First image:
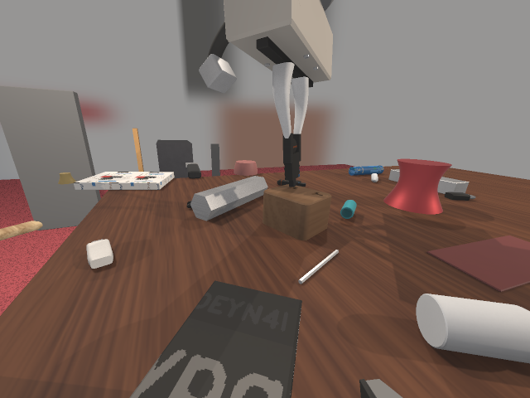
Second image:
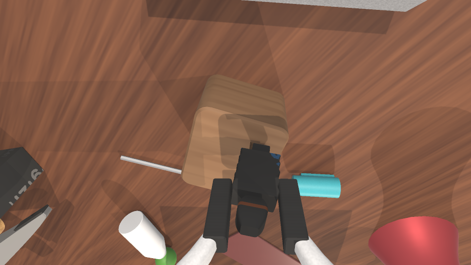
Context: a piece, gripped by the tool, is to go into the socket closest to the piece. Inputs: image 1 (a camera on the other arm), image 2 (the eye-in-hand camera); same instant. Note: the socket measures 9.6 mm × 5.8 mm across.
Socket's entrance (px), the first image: (293, 188)
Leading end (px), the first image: (292, 186)
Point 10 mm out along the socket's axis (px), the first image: (294, 178)
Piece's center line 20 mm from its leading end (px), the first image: (292, 167)
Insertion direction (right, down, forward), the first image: [-0.03, 0.95, 0.32]
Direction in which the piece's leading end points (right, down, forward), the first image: [0.09, 0.94, 0.34]
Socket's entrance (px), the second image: (257, 148)
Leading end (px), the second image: (260, 147)
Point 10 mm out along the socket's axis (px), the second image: (257, 162)
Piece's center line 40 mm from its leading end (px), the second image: (252, 210)
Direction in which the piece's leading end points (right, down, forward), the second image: [0.16, -0.52, 0.84]
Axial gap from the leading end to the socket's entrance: 1.3 mm
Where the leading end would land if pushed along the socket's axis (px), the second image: (260, 146)
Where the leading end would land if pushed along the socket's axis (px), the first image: (292, 187)
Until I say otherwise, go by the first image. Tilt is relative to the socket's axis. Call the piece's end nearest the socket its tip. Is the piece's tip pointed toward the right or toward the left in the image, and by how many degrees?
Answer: Toward the right, 7°
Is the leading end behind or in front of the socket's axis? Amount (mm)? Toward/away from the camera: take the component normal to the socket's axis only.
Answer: Behind, 2.0 mm
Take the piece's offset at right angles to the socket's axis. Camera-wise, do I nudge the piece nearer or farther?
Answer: nearer
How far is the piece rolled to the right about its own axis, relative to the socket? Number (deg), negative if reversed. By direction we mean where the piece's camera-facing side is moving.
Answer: 11
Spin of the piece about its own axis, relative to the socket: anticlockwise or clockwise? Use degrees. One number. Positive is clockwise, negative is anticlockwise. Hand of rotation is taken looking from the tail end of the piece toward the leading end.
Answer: -11
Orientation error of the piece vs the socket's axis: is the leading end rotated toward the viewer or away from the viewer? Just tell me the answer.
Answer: Away
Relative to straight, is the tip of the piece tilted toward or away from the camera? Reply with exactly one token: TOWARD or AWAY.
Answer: AWAY
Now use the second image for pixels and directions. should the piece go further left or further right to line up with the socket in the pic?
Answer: further left
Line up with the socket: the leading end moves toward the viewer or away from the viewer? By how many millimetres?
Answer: Away, 1.6 mm
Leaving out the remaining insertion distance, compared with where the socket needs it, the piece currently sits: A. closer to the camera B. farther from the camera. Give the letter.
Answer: A
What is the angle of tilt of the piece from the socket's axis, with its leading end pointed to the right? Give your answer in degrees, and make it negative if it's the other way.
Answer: 4
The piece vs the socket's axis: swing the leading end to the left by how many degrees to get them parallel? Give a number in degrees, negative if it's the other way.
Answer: 4
